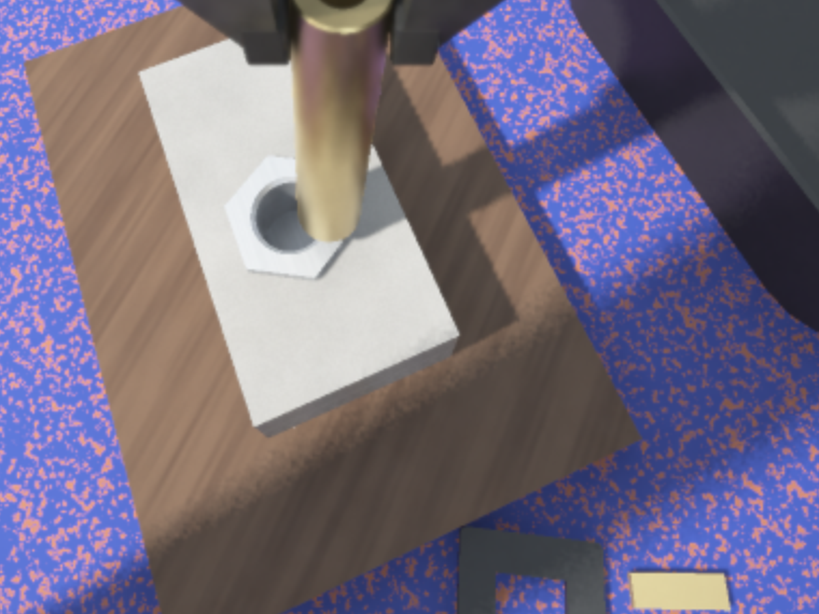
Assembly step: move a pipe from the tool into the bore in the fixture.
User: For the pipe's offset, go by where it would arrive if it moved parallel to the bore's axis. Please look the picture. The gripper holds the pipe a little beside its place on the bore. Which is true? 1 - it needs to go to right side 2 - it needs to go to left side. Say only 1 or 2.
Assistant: 2

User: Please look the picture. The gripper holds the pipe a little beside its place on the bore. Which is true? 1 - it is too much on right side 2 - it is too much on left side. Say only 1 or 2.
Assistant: 1

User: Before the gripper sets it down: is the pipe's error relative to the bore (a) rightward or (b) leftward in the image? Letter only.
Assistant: a

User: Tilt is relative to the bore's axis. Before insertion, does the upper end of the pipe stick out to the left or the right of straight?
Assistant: right

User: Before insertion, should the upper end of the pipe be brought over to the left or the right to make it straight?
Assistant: left

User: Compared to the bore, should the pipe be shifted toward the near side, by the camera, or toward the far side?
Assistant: Toward the far side, 3.9 mm.
